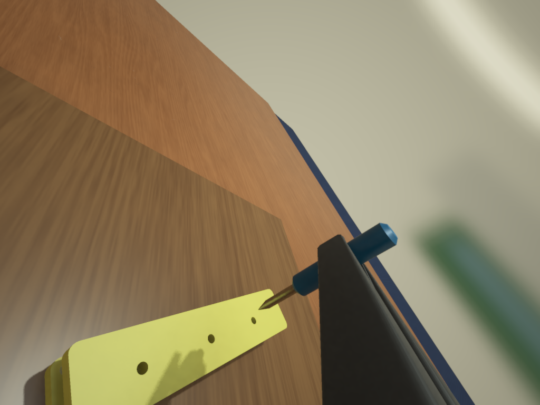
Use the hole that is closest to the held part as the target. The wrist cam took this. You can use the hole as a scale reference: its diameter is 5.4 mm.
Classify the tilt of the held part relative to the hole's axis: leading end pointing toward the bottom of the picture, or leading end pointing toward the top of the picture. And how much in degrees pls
1° up

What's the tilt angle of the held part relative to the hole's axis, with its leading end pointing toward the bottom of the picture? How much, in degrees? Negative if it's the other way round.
-1
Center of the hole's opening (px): (211, 338)
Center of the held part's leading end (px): (258, 309)
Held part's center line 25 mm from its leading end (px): (293, 289)
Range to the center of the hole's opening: 17.2 cm
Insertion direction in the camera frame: [-0.71, 0.59, 0.38]
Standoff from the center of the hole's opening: 0.0412 m
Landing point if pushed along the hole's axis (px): (211, 338)
